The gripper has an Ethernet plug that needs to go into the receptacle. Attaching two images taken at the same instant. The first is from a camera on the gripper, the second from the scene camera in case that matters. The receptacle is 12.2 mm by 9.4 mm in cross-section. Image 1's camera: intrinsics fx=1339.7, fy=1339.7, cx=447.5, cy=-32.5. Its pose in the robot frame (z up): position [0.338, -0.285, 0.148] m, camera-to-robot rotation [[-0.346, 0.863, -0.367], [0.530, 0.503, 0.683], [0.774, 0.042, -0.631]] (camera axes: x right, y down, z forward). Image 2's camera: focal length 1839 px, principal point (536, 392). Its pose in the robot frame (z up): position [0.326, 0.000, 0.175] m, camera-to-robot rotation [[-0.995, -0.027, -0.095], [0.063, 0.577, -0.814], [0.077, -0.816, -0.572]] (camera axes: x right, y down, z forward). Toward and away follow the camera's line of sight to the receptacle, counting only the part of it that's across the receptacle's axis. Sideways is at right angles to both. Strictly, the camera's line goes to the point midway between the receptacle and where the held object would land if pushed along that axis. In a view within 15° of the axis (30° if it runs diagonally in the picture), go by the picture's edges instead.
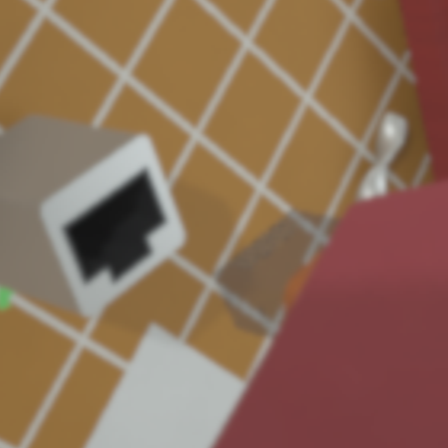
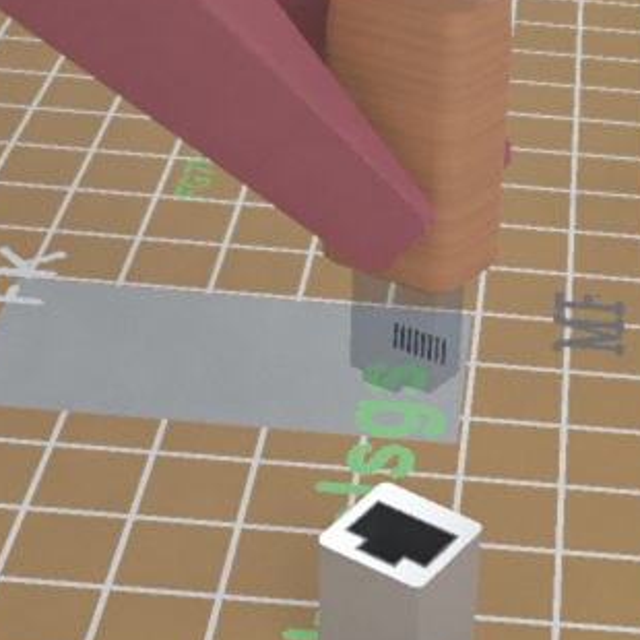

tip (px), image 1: (263, 267)
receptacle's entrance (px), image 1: (116, 224)
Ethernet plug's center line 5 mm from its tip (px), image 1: (295, 274)
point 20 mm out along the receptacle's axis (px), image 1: (233, 255)
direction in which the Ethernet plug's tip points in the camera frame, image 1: [-0.72, 0.01, 0.69]
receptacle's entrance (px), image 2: (401, 533)
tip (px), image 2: (404, 370)
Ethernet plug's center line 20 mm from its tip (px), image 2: (411, 220)
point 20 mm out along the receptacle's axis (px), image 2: (406, 408)
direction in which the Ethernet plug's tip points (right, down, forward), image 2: [-0.08, 0.87, 0.49]
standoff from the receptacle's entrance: 25 mm
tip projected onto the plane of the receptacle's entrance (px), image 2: (397, 531)
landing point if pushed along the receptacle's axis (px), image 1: (111, 227)
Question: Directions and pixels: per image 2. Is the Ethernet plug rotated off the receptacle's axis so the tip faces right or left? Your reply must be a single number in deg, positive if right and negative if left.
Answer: -0.1
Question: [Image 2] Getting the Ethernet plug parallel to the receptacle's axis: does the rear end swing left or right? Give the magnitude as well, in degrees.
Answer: 0.1 degrees left
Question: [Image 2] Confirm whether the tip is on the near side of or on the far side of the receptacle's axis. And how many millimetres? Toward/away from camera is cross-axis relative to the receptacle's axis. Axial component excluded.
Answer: 0 mm
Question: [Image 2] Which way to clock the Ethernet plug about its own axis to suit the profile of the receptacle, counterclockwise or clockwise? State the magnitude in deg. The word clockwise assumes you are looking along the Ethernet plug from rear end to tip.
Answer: 1.2 degrees clockwise
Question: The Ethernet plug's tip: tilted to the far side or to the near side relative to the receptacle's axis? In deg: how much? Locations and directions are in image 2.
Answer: 5.3 degrees to the near side
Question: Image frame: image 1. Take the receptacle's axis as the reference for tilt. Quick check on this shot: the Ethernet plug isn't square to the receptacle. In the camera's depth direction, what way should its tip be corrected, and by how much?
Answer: Toward the camera, 5.2°
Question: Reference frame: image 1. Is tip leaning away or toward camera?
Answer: away
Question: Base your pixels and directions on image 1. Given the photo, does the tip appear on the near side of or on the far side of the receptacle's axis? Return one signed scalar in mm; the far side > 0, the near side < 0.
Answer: -1
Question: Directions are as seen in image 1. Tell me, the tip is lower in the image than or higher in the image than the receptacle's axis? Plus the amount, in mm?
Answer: 0 mm
